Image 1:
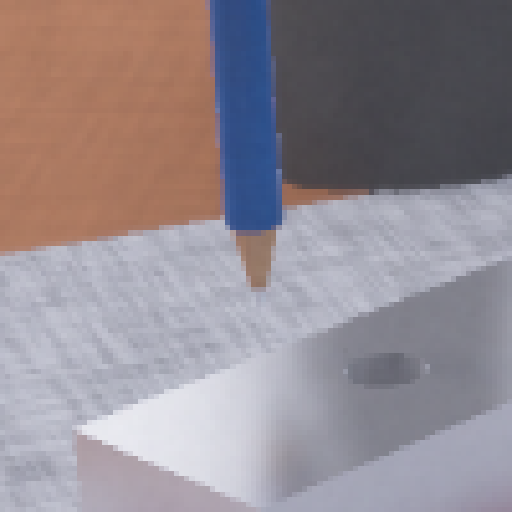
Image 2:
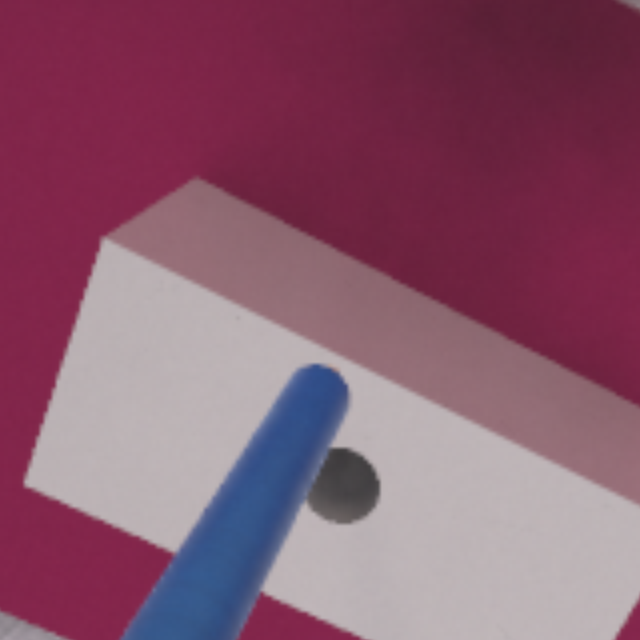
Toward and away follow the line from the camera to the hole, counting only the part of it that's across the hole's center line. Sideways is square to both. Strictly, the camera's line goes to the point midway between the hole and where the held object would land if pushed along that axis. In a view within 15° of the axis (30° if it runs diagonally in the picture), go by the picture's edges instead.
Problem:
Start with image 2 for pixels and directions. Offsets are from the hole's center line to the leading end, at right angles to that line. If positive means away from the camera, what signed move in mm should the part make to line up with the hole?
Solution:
+17 mm

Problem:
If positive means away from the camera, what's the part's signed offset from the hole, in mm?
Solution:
-17 mm

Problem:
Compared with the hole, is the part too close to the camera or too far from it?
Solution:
Too close
